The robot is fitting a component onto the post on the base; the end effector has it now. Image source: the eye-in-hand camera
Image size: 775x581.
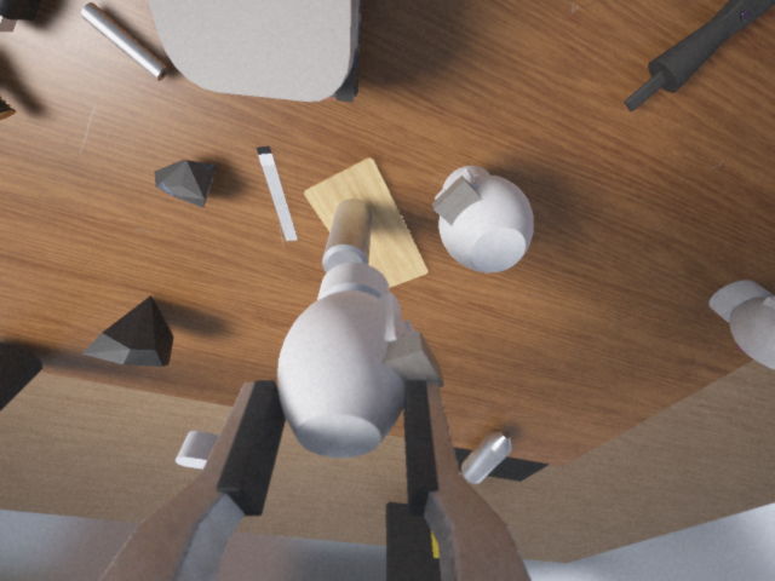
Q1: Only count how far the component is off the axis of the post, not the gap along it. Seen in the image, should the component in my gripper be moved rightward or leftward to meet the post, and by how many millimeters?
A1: Leftward, 6.3 mm
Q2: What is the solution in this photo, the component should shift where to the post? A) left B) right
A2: A
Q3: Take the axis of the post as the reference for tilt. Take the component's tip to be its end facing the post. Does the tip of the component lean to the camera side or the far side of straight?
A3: It leans to the far side, by 3°.
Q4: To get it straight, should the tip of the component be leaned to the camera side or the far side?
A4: Lean it 3° to the camera side.
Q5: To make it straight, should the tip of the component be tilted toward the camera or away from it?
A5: The tip should be tilted 3° toward the camera.
